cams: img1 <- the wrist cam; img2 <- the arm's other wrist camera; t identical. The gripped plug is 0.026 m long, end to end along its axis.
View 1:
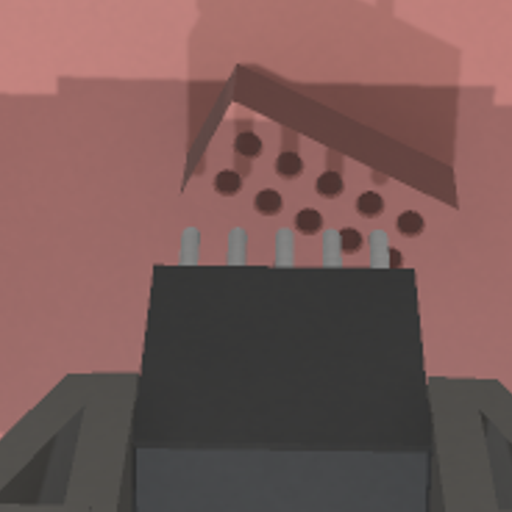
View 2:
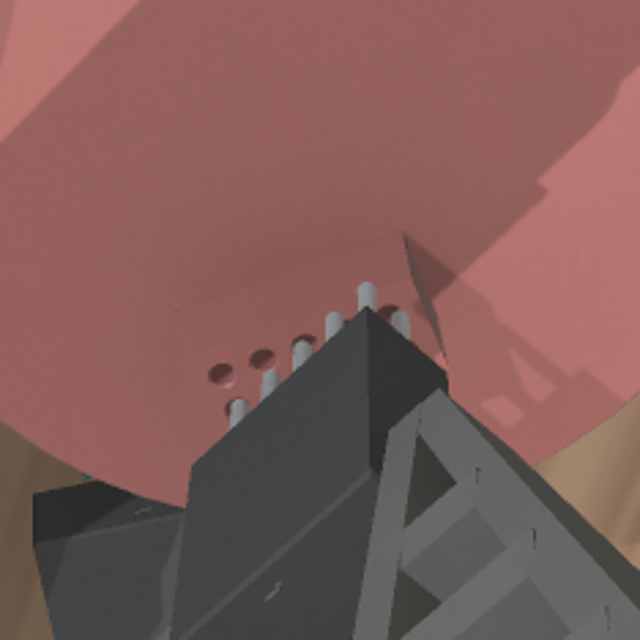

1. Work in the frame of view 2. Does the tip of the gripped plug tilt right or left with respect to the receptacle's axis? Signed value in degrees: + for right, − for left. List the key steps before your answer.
Tip at (319, 362)
20 mm back along its center line: (315, 535)
If it were straight, that would be at (338, 544)
The difference has a component of 21.9 px left
At about 15.18 px/mm, that's 21.9 / 15.18 = 1.4 mm
Its back end leans asin(1.4 / 20) = 4° that way, so its tip points right
=> 4
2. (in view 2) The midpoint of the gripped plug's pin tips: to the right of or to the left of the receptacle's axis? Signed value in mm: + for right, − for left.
0.5
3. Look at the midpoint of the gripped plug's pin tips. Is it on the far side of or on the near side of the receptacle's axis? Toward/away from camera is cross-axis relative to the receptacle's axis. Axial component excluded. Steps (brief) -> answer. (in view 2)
View 2: tip at (319, 362), receptacle at (313, 364)
View 1: tip at (284, 256), receptacle at (319, 203)
Let g be the gap along the axis, d the offset away from view 2's camera, and s the offset to the right in view 2
s ≈ 0.5 mm
In view 2 it looks -0.1 mm out along the axis: 0.58 g + 0.81 d = -0.1
In view 1 it looks 4.0 mm out along the axis: 0.46 g - 0.66 d - 0.59 s = 4.0
Solving: g = 4.5 mm, d = -3.4 mm
=> Near side
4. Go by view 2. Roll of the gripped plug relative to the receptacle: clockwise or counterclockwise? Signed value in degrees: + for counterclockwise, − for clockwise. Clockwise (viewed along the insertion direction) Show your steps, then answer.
Across its tip, its midline runs from (296, 343) to (342, 381)
Matched to the receptacle, that would run from (308, 336) to (330, 388)
So it's rolled about 26° counterclockwise
=> 26
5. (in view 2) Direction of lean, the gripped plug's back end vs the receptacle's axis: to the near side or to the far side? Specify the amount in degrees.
Near side, 3°
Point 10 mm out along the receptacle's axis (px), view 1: (317, 269)
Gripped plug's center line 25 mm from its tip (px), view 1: (281, 486)
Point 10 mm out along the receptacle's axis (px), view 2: (321, 445)
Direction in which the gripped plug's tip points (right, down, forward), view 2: [0.01, -0.31, 0.95]
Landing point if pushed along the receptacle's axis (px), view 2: (315, 328)
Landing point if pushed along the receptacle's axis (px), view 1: (286, 227)
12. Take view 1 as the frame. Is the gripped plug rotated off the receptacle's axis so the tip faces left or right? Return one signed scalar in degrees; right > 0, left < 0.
-1
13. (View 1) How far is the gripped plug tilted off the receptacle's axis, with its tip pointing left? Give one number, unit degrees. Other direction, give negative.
1
